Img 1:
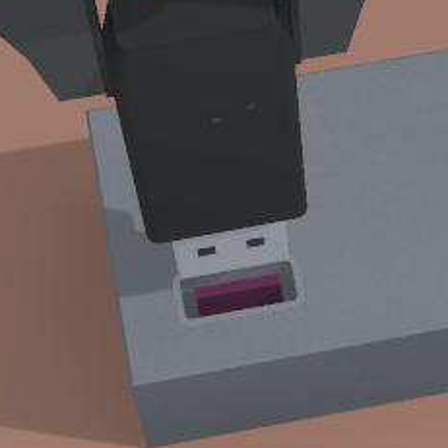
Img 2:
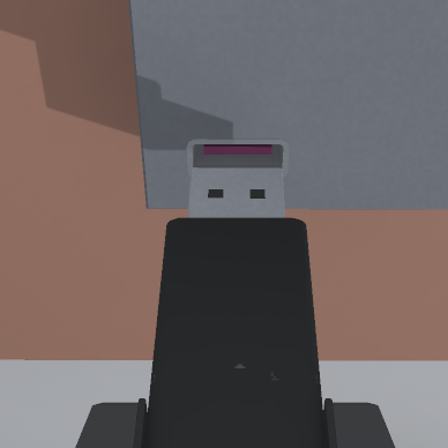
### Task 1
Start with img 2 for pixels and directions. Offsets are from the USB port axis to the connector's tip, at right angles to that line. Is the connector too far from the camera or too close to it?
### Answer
Too close to the camera, by 1.3 mm.
